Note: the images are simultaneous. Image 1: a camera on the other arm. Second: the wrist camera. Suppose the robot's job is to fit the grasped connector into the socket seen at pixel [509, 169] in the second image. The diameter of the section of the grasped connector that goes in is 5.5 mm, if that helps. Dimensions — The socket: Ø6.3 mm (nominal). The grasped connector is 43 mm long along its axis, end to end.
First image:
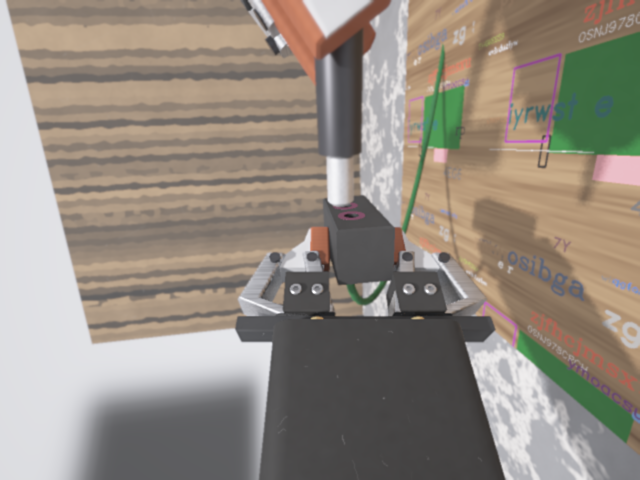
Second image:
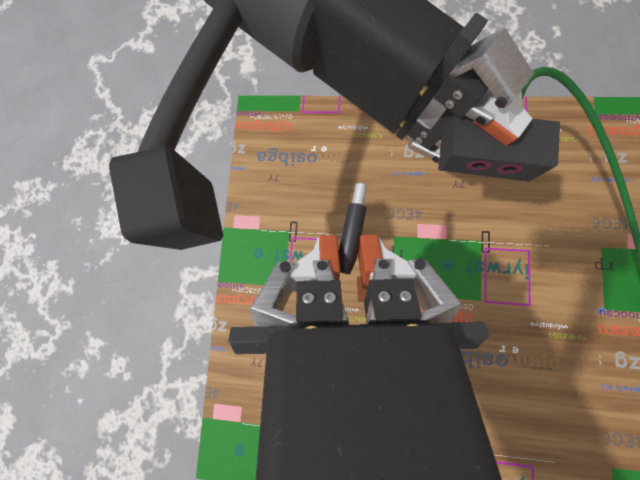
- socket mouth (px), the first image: [345, 205]
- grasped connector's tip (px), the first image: [340, 203]
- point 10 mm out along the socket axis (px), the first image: [344, 184]
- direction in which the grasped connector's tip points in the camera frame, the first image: [0.04, 0.90, 0.43]
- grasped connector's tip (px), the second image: [361, 183]
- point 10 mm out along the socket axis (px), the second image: [508, 188]
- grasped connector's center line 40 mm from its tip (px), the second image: [345, 267]
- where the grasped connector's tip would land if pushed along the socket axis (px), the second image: [368, 140]
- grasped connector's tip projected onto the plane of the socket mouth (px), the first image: [343, 289]
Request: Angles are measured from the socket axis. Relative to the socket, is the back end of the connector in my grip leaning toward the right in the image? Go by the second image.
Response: No
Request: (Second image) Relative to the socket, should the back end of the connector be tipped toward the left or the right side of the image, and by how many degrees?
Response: Toward the right side, 3.3 degrees
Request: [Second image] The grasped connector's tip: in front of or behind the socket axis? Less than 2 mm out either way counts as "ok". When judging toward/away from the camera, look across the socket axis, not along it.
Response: in front
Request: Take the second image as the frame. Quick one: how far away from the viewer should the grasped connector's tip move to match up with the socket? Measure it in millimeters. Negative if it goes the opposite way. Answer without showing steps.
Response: +31
